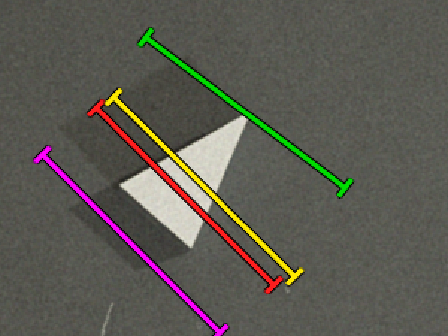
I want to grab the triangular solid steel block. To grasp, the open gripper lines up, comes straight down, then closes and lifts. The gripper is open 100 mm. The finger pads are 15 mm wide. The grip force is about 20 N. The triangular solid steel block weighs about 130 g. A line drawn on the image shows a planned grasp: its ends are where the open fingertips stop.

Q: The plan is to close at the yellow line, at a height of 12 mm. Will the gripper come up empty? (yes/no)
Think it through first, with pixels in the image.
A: Open fingertips: (113, 96) and (294, 276)
Way in: clear.
The fingers overlap it by 4 mm from their tips.
Width at the pads: 26 mm
Once gripped, the pads press on it about 20° from head-on.
Weight: about 130 g
Center of mass: (185, 185), 4 mm horizontally from the middle of where it's gripped
The pads can hold that.
Answer: no
